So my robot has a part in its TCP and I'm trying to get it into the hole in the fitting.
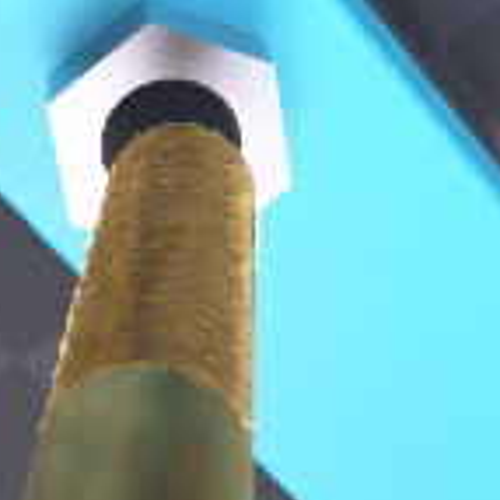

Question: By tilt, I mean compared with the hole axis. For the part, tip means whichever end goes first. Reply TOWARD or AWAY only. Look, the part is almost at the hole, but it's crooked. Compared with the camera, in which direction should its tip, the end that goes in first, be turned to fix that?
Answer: TOWARD

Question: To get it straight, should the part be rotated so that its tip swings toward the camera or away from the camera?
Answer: Toward the camera

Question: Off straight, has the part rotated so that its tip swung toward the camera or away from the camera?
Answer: Away from the camera

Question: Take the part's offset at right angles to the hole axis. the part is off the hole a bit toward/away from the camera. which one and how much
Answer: toward, 0.8 mm

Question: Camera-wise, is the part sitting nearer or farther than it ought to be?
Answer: nearer

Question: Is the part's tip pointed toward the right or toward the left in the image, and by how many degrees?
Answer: Toward the right, 7.0°
